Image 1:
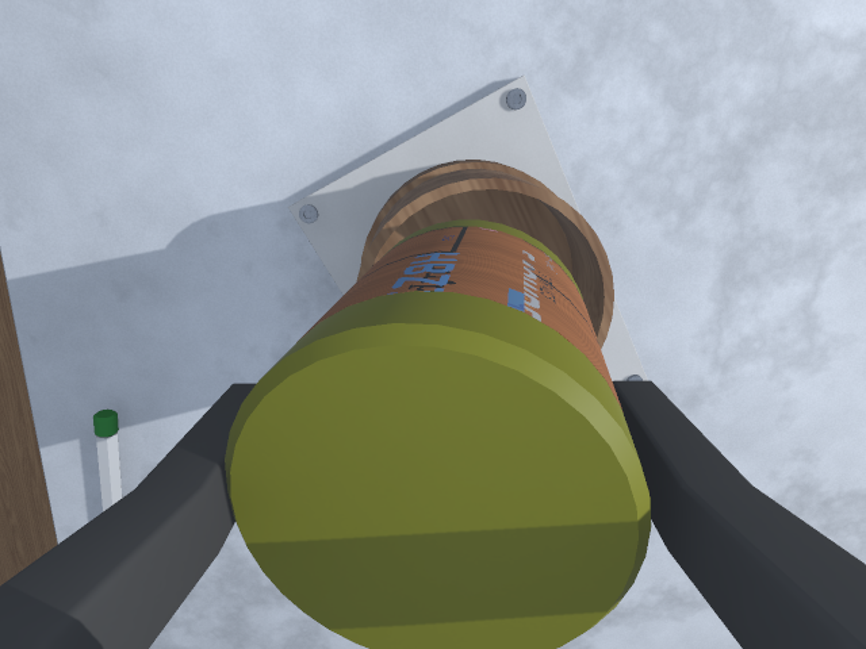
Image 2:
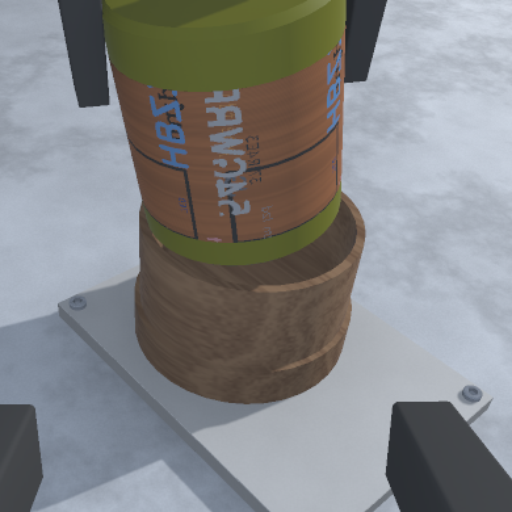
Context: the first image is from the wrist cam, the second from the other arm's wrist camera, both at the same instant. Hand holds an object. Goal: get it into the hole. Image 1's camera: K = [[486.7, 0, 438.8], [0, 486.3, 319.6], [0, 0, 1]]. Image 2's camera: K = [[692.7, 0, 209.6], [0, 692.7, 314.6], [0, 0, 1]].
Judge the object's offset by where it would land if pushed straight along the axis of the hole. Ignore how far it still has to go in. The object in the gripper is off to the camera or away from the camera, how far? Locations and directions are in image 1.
Away from the camera, 1 mm.

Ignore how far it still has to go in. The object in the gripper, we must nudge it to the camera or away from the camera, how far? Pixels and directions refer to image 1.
To the camera, 1 mm.

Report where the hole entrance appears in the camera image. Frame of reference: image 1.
[484, 312]

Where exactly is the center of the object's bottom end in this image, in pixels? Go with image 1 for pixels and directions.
[469, 330]

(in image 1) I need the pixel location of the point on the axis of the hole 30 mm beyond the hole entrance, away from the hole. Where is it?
[500, 359]

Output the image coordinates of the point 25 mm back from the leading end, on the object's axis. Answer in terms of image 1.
[459, 374]

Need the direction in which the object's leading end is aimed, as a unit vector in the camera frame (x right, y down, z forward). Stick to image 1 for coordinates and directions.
[0.15, -0.38, 0.91]

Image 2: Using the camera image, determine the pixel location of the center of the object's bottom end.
[242, 203]

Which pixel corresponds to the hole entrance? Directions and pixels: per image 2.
[252, 217]

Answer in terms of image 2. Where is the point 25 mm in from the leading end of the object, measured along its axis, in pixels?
[235, 135]

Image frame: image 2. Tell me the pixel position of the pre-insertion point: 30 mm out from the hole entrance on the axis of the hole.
[262, 134]

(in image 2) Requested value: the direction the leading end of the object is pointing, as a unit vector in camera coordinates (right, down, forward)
[0.12, 0.68, 0.73]

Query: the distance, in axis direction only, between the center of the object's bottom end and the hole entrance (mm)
7

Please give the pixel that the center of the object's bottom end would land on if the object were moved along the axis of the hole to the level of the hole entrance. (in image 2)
[240, 222]

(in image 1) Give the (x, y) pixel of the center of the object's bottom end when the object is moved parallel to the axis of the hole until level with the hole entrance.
[467, 320]

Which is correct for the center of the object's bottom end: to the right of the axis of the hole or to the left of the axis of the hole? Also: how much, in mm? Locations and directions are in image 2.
4 mm left

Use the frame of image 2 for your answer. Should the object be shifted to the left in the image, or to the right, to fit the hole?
It should be shifted to the right.

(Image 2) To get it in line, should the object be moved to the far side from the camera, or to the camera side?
To the far side from the camera, 4 mm.

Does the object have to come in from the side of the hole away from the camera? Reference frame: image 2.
No

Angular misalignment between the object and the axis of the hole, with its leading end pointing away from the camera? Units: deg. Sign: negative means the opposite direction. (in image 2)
5
